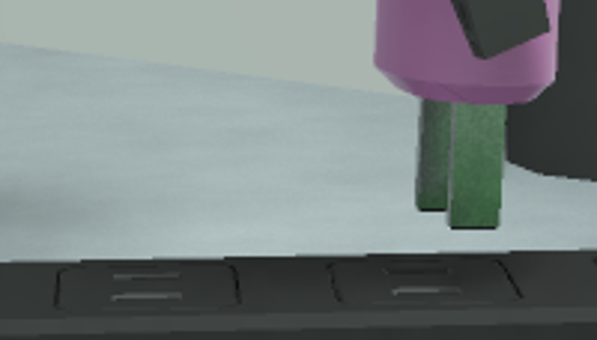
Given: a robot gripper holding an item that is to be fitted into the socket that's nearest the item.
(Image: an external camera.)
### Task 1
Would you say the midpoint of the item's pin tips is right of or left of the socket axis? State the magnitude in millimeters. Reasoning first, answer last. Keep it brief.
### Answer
Bottom at [456, 219], socket at [422, 280]
Gap along the axis ≈ 8.0 mm
Pushed straight in, it lands at [456, 284]
Its miss has a component of 34.1 px right
Scale that way ≈ 8.14 px/mm
Offset = 34.1 / 8.14 = 4.2 mm
Answer: right, 4.2 mm
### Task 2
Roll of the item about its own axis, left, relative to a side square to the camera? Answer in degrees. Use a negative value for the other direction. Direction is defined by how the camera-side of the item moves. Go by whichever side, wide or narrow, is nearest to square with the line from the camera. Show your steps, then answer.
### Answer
Across its bottom, its midline runs from [431, 219] to [480, 219]
Square to the camera, that would run from [430, 218] to [481, 221]
So it's rolled about 19° right
Answer: -19
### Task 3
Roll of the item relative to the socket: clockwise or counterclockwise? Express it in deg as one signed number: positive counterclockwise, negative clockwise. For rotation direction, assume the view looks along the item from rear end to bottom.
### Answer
13
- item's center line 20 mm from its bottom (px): [464, 57]
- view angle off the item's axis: 81 degrees
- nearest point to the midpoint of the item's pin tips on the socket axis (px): [422, 216]
